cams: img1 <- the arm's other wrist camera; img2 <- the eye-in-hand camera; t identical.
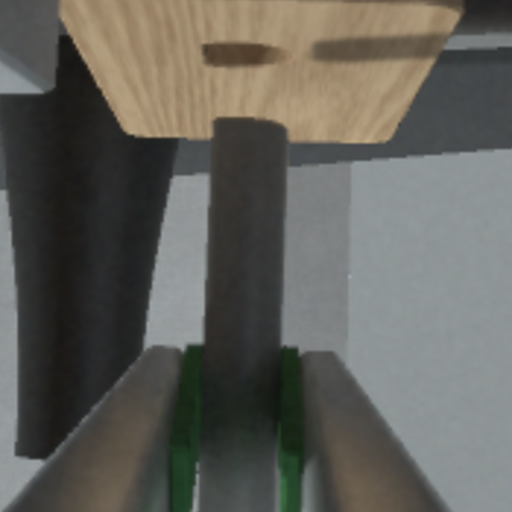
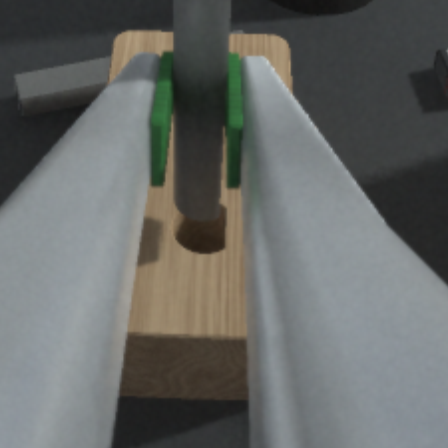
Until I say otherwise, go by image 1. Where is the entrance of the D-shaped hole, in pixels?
(239, 56)
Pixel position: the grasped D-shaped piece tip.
(240, 124)
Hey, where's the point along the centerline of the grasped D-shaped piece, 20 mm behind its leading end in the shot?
(234, 295)
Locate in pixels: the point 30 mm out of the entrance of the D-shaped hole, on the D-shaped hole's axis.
(230, 312)
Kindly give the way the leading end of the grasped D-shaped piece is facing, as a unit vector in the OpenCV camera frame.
[0.04, -0.99, 0.17]
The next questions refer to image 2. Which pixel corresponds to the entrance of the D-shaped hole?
(204, 226)
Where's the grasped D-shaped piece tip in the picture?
(202, 199)
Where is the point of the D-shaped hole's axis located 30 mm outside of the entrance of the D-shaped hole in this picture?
(207, 124)
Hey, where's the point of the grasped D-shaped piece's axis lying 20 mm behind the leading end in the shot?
(205, 129)
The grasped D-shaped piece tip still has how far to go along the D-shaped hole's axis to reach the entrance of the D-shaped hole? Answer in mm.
8 mm
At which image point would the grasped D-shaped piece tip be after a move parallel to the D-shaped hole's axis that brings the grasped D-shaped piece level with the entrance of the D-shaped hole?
(202, 224)
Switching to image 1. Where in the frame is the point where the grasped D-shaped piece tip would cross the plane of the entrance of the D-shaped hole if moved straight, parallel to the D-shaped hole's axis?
(243, 57)
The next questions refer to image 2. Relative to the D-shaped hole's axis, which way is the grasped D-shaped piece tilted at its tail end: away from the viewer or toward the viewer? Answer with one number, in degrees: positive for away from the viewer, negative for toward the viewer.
0
